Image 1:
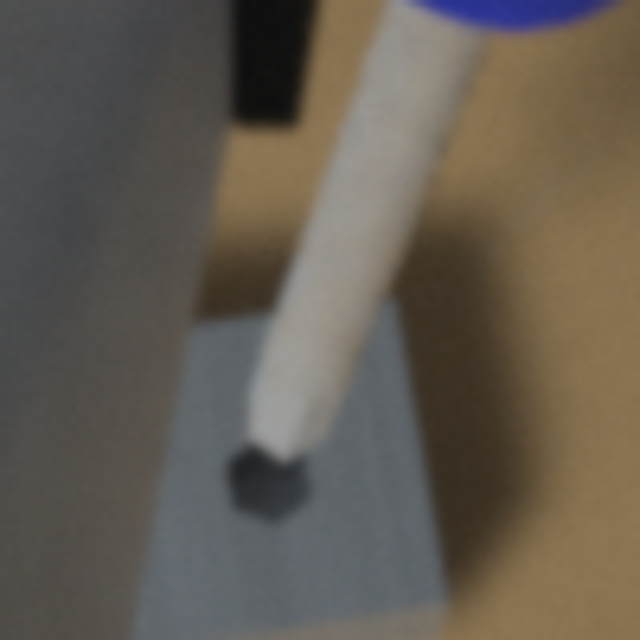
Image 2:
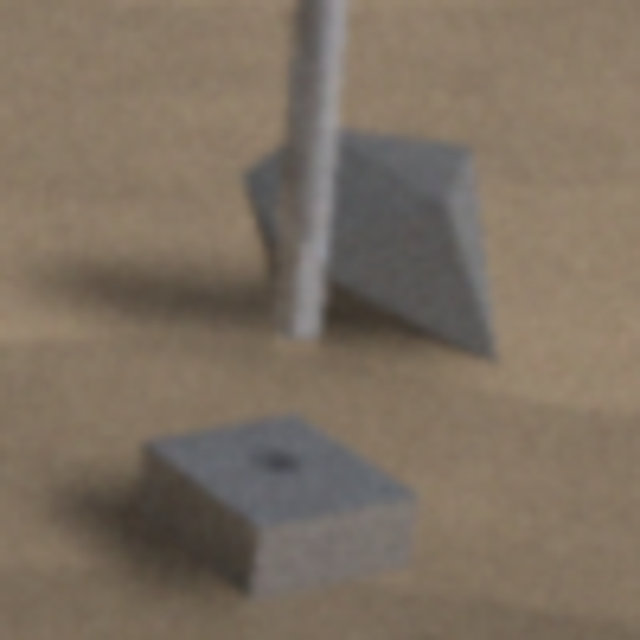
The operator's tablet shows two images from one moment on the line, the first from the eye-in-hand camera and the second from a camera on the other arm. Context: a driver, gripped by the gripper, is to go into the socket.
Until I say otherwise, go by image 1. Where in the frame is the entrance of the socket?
[270, 479]
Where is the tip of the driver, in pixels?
[285, 419]
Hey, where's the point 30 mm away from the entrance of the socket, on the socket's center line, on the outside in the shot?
[283, 307]
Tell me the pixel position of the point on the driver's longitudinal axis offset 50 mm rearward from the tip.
[429, 48]
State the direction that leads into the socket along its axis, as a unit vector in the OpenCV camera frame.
[-0.08, 0.45, 0.89]
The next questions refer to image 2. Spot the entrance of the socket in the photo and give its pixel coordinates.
[274, 460]
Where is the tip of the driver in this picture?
[296, 334]
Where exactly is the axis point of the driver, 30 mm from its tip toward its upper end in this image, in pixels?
[318, 28]
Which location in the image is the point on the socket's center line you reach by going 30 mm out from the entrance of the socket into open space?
[314, 178]
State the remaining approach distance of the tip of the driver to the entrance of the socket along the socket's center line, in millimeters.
14 mm
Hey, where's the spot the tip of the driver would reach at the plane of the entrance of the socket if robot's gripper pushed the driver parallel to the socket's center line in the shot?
[278, 457]
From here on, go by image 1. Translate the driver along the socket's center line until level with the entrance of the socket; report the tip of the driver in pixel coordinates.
[279, 492]
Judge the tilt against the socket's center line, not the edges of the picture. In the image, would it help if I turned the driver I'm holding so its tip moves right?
Yes
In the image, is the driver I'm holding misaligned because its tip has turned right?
No
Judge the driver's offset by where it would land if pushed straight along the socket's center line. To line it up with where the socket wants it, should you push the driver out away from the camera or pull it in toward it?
Push out
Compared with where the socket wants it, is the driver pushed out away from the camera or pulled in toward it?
Pulled in
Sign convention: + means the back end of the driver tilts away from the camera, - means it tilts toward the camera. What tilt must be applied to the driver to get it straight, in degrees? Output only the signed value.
-2
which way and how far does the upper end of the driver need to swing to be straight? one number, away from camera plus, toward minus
-2°
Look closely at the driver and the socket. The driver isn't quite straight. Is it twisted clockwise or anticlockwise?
clockwise
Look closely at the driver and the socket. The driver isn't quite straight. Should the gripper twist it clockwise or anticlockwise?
anticlockwise
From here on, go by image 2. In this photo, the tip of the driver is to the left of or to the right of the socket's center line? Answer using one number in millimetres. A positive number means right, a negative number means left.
0
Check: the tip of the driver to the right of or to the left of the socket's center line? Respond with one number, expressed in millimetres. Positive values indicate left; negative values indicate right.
0
